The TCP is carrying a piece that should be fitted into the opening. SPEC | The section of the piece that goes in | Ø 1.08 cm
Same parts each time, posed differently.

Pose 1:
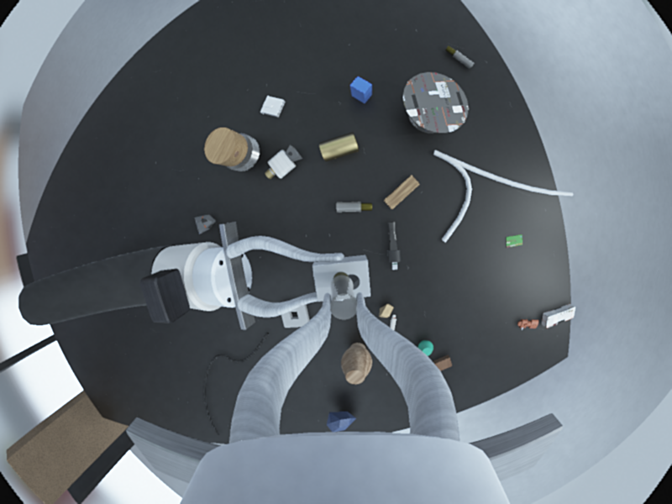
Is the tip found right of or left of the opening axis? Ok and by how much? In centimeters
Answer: Left, 0.71 cm
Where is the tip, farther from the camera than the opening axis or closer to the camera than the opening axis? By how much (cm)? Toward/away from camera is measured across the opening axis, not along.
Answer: Closer, 0.29 cm
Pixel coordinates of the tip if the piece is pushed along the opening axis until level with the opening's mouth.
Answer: (341, 278)
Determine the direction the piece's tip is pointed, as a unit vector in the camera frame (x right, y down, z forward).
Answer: [0.00, -0.18, 0.98]

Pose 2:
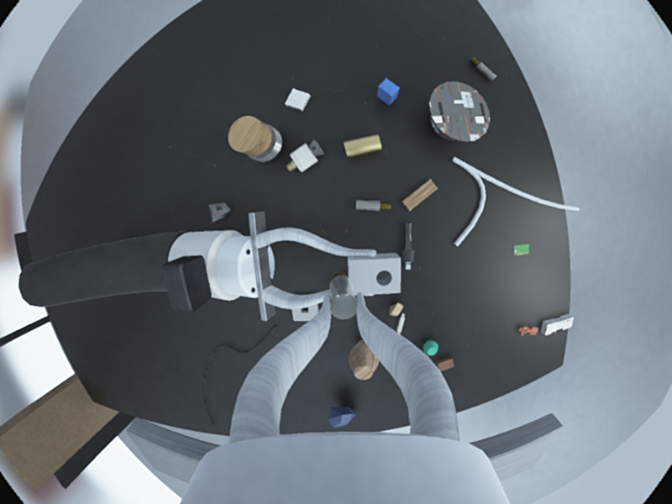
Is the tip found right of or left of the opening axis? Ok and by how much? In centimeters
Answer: Left, 2.97 cm
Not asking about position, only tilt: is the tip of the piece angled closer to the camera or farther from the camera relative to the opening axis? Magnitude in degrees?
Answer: 0°
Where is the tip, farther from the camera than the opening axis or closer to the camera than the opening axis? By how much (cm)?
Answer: Closer, 0.98 cm
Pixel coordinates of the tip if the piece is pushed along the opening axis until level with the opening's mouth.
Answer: (340, 276)
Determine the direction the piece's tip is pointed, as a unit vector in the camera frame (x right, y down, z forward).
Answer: [-0.01, -0.17, 0.98]
